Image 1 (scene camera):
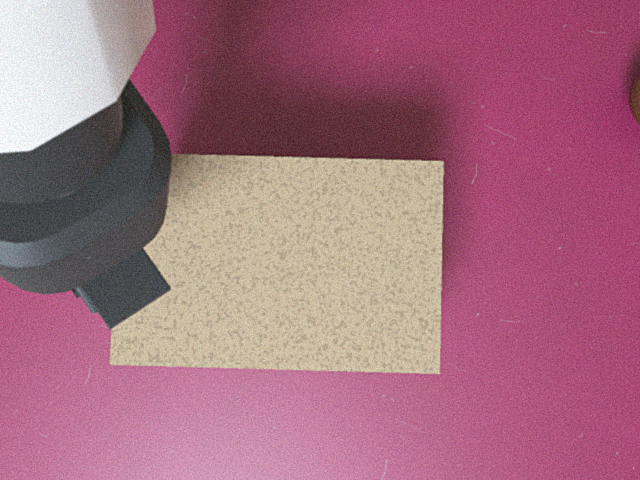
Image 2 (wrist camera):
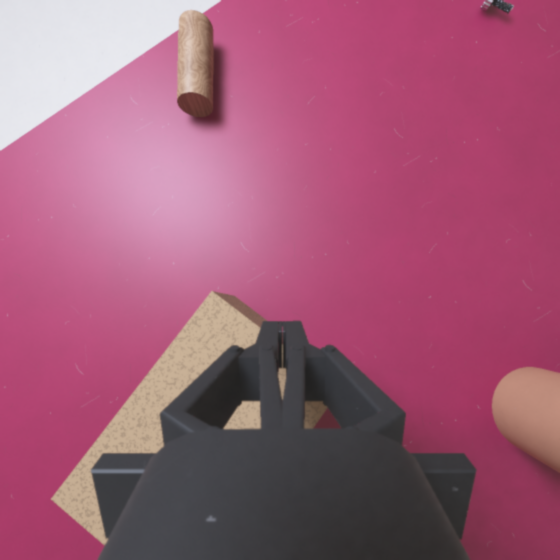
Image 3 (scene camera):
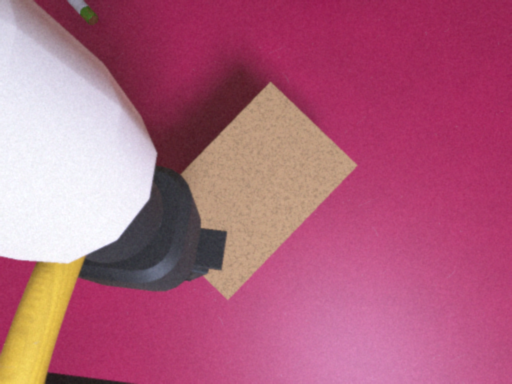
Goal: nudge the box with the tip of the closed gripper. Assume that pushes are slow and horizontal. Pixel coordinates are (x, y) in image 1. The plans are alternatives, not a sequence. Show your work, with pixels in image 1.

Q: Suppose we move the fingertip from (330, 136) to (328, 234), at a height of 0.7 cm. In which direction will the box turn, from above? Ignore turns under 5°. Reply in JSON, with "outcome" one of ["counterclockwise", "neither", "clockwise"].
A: Center of mass: (283, 263)
Looking along the push, its line passes 2.7 cm left of the center of mass.
Pushing on the left turns it clockwise.
Answer: {"outcome": "clockwise"}

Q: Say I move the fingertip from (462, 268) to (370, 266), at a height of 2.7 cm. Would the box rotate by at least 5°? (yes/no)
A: Center of mass: (283, 263)
The line of the push goes through the center of mass.
That leaves almost no lever to turn it.
Answer: no
